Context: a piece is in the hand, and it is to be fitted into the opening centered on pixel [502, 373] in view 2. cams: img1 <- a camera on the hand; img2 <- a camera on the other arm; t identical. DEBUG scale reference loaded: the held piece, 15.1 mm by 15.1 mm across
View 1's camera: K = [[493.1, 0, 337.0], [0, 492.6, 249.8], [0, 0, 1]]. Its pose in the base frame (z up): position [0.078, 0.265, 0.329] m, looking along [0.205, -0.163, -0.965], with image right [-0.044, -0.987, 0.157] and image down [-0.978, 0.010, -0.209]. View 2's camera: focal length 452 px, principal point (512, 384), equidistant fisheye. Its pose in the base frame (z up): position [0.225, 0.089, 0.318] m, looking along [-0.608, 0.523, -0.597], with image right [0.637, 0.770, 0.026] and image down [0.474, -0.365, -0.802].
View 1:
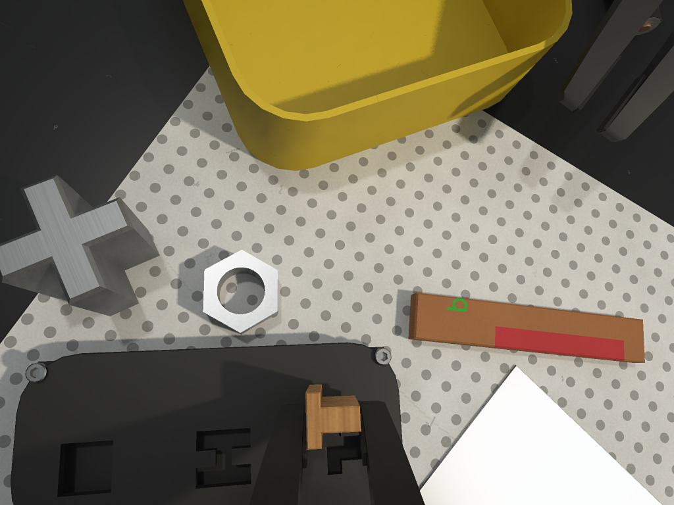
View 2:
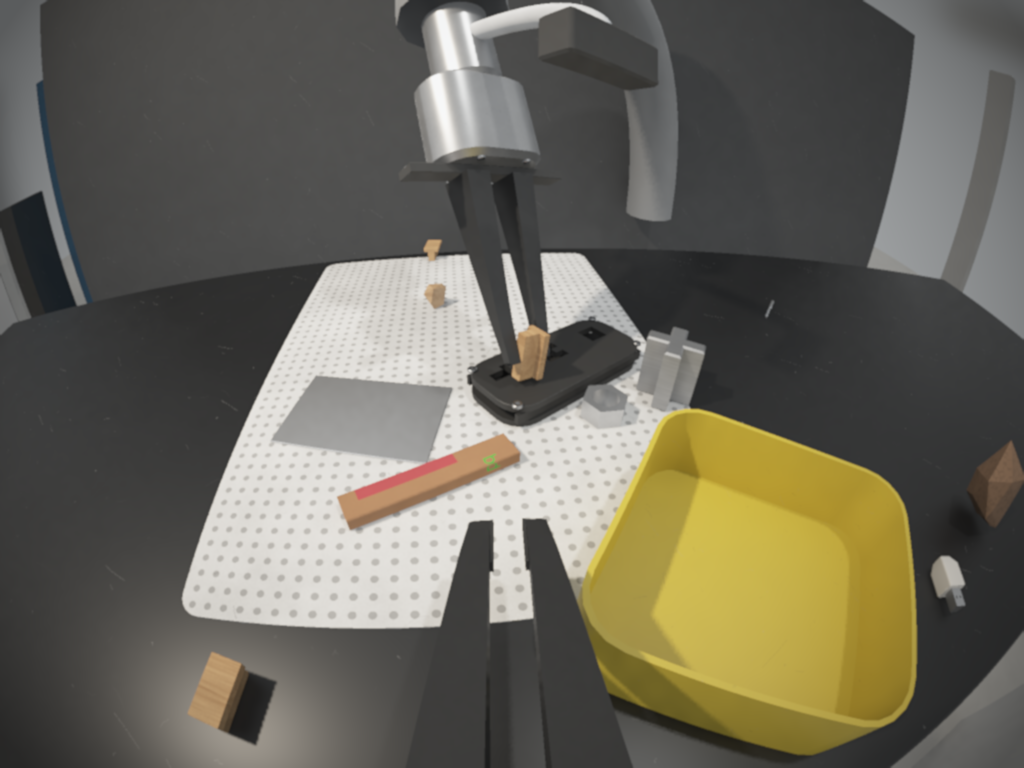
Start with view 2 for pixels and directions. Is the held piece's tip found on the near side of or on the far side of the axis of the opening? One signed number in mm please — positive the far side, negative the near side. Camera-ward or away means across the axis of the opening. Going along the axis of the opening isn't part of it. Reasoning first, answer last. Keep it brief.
View 2: tip at (524, 376), opening at (502, 373)
View 1: tip at (332, 406), opening at (350, 447)
Let g be the gap along the axis, d the offset away from view 2's camera, and s the offset to the right in view 2
s ≈ 13.7 mm
In view 2 it looks -1.2 mm out along the axis: 0.81 g + 0.58 d - 0.02 s = -1.2
In view 1 it looks -5.6 mm across the axis (down is positive): 1.0 d + 0.08 s = -5.6
Solving: g = 3.7 mm, d = -6.7 mm
=> -6.7
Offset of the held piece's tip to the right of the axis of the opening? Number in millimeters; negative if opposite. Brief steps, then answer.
Tip at (524, 376), opening at (502, 373)
Gap along the axis ≈ 3.6 mm
Pushed straight in, it lands at (524, 381)
Its miss has a component of 22.1 px right
Scale that way ≈ 1.62 px/mm
Offset = 22.1 / 1.62 = 13.6 mm
=> +13.6
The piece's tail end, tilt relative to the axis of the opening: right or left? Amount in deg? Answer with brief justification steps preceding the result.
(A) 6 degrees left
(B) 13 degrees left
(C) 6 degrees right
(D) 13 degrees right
Tip at (524, 376)
20 mm back along its center line: (529, 346)
If it were straight, that would be at (526, 348)
The difference has a component of 3.4 px right
At about 1.71 px/mm, that's 3.4 / 1.71 = 2.0 mm
Its tail end leans asin(2.0 / 20) = 6° that way, so its tip points left
=> C
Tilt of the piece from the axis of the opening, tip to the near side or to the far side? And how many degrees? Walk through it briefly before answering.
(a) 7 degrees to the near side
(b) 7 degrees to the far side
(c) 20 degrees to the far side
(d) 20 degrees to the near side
If it were straight, the piece would be seen about 54° from end-on
It's seen about 61° from end-on
Its tail end leans 61 - 54 = 7° to the far side, so its tip points to the near side
=> a
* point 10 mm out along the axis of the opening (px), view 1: (355, 453)
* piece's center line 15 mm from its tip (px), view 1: (333, 412)
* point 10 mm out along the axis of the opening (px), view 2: (502, 360)
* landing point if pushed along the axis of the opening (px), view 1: (331, 405)
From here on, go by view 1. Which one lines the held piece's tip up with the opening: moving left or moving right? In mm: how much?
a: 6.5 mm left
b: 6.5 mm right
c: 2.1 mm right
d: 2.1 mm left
b
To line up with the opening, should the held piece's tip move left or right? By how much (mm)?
6.5 mm right
